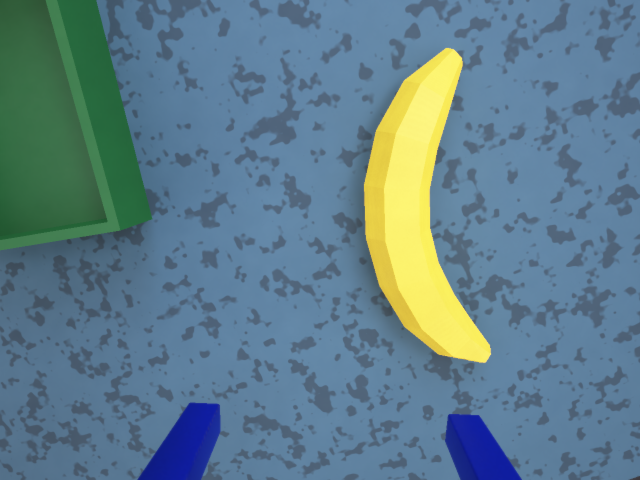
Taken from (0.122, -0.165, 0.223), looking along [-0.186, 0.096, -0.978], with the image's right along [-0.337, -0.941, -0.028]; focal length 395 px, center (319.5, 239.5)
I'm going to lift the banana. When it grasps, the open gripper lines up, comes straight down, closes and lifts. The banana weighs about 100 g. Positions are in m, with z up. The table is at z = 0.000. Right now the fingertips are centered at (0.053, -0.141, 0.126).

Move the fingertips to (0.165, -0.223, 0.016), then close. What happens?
The fingers miss it, and close on air.

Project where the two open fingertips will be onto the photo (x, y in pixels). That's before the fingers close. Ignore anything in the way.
(350, 26) and (483, 29)

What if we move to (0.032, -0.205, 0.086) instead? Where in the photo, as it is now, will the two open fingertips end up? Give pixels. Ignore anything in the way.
(428, 350) and (599, 357)

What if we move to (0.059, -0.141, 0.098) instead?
(236, 353) and (418, 360)

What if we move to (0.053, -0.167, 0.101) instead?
(310, 348) and (499, 356)

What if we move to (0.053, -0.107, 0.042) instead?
(204, 327) and (331, 332)

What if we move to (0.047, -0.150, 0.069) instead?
(283, 338) and (433, 344)

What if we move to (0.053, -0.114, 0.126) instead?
(132, 445) and (352, 455)
